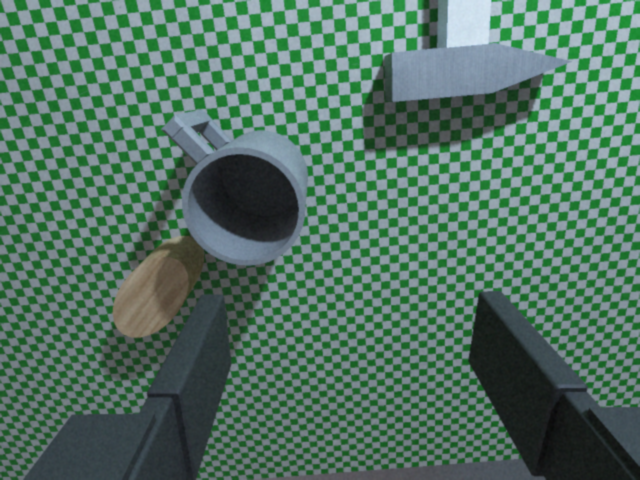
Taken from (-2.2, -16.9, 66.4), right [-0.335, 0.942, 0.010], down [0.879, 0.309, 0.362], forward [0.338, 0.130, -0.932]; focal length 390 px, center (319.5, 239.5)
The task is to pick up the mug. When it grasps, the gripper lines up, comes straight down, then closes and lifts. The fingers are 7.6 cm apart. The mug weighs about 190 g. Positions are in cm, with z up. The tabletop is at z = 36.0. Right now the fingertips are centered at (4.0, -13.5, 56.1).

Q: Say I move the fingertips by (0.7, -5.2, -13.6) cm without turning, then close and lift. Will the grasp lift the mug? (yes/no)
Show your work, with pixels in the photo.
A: Open fingertips: (191, 190) and (312, 189)
Their height above the table: 6.5 cm
Way in: clear.
The fingers overlap it by 2.6 cm from their tips.
Width at the pads: 6.8 cm
Once gripped, the pads press on it head-on.
Weight: about 190 g
Center of mass: (249, 181), 0.3 cm horizontally from the middle of where it's gripped
The pads can hold that.
Answer: yes

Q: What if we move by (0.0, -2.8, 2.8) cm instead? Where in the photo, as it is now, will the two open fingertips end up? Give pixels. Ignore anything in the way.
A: (86, 366) and (410, 362)

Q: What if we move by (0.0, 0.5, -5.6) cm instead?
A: (266, 261) and (436, 259)
